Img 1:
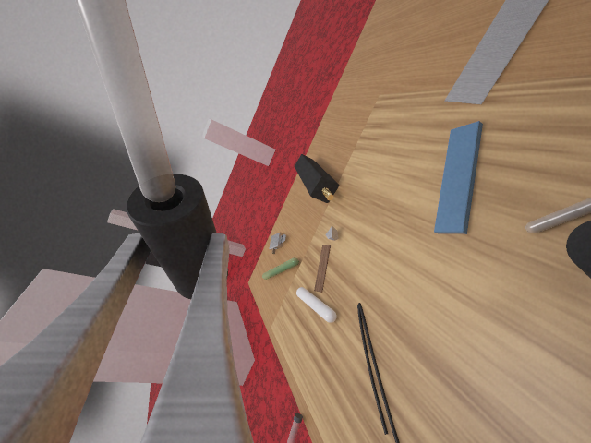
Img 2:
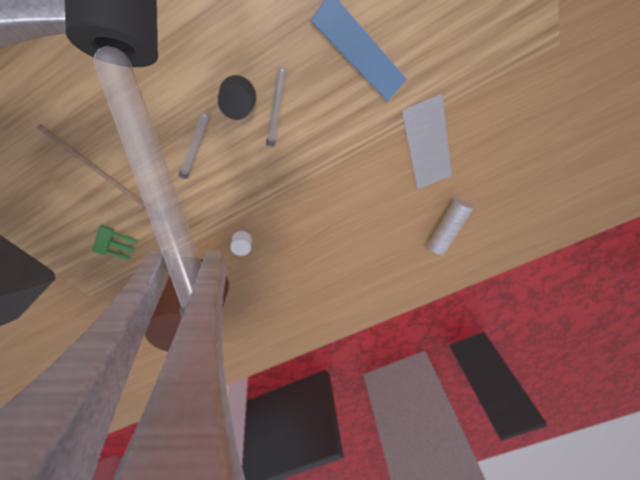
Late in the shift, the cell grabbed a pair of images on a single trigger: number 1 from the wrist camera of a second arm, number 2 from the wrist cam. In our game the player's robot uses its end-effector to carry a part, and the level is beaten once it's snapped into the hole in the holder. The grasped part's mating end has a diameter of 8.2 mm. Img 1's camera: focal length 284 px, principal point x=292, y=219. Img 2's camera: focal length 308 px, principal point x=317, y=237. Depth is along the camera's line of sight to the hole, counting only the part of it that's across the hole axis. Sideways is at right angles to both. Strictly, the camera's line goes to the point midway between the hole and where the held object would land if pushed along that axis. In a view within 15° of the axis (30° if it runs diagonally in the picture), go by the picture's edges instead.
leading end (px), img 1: x=162, y=200
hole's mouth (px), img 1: x=165, y=196
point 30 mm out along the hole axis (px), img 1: x=111, y=82
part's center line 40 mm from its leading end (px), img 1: x=104, y=11
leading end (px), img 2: x=107, y=49
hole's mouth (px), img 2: x=115, y=49
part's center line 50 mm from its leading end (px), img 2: x=174, y=235
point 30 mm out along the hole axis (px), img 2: x=118, y=167
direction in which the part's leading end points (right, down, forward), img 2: [-0.30, -0.95, -0.08]
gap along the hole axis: 0.4 mm
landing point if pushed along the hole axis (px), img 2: x=107, y=48
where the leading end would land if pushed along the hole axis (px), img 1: x=163, y=201
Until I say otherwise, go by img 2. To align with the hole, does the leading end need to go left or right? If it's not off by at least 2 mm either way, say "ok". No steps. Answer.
ok
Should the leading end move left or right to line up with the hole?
right
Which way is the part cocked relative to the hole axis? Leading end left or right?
left
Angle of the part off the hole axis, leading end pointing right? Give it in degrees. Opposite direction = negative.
-16
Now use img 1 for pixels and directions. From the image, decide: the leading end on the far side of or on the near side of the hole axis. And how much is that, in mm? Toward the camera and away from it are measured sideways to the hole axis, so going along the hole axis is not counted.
near side, 1.3 mm
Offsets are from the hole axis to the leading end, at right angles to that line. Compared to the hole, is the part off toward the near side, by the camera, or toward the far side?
Toward the near side, 1.3 mm.
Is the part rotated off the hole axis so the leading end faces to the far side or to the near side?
near side
